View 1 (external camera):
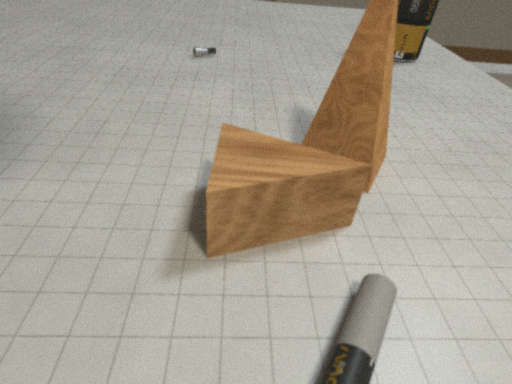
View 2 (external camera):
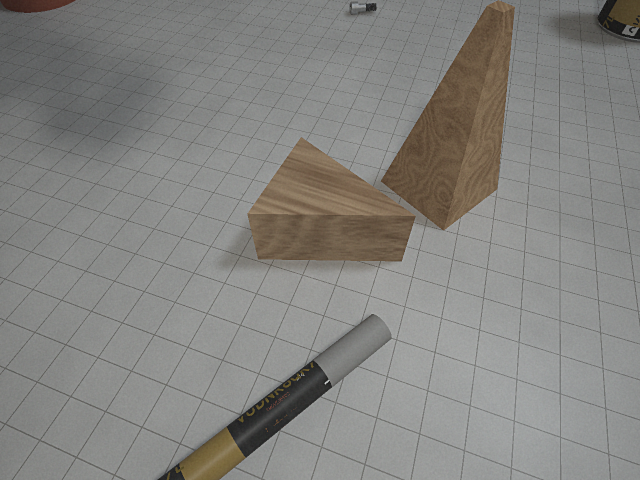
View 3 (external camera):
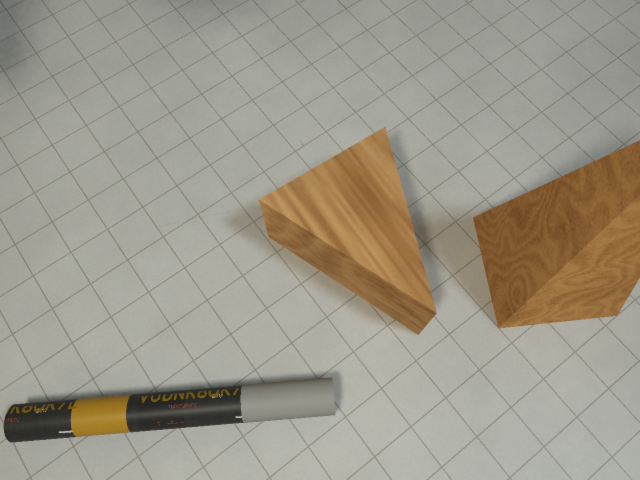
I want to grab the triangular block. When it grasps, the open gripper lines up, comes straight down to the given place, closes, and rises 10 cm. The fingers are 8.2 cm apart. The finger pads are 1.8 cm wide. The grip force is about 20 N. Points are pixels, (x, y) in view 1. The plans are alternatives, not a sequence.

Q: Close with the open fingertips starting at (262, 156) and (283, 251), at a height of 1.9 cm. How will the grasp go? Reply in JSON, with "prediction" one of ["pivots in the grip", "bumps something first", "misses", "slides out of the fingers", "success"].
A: {"prediction": "success"}

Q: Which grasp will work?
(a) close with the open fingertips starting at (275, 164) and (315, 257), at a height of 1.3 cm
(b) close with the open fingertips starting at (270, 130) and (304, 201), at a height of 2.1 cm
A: (a)

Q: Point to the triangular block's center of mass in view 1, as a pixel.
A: (264, 189)
